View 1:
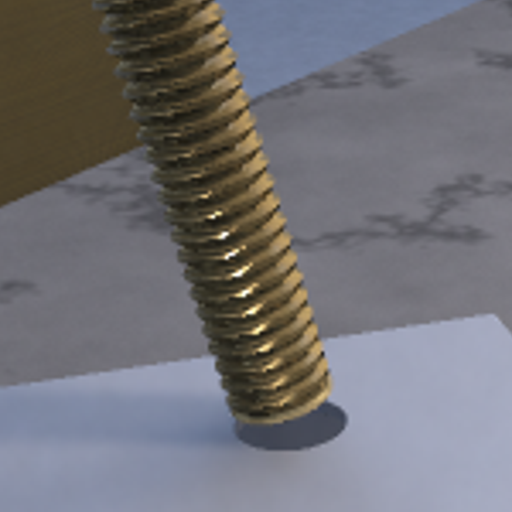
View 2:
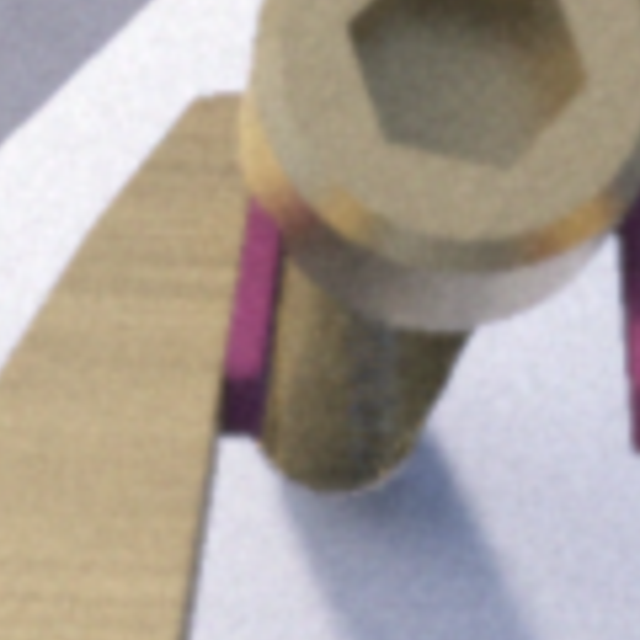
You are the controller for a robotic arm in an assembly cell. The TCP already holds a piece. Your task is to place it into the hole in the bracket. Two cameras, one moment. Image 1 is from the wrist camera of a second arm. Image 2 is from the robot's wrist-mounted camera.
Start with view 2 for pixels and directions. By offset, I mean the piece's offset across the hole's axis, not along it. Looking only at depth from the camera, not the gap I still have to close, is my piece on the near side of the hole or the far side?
It's on the near side.
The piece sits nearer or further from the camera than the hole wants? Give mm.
Nearer, 1.1 mm.
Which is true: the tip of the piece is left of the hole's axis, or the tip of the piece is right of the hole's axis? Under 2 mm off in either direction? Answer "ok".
ok
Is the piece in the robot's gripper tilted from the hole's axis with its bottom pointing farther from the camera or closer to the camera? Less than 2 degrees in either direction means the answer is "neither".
Farther
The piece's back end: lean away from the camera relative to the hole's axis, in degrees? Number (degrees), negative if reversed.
-10
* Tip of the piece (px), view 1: (282, 399)
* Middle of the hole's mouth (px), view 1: (290, 423)
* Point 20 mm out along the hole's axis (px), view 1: (279, 299)
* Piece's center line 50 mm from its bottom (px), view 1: (178, 67)
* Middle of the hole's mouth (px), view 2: (336, 407)
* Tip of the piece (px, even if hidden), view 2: (334, 405)
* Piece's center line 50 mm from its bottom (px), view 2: (385, 271)
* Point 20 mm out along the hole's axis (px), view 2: (331, 322)
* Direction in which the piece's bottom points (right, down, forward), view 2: [-0.08, 0.42, 0.90]
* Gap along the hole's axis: 3.6 mm
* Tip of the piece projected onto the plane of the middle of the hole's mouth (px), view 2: (335, 420)
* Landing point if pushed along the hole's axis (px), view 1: (284, 421)
